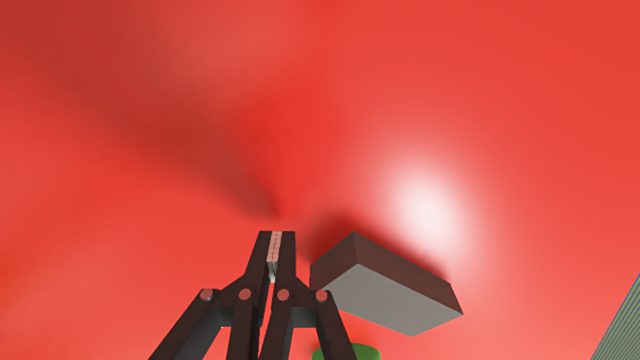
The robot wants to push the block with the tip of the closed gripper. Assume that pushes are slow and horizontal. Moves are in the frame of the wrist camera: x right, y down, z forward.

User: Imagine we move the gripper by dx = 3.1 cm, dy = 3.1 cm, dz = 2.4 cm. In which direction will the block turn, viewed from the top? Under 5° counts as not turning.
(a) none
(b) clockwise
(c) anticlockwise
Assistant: c

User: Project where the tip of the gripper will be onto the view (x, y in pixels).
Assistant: [333, 283]

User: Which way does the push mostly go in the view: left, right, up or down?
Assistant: right

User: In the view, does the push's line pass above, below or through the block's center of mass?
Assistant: Below it
